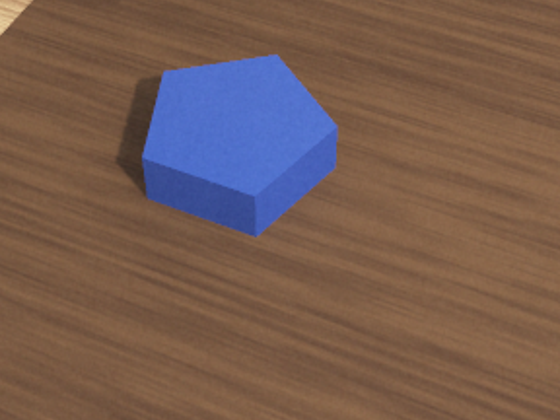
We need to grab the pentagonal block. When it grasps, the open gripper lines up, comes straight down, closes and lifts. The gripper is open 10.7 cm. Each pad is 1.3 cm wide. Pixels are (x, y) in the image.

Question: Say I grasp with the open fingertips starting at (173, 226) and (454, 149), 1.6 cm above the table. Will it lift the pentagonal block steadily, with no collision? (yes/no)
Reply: no
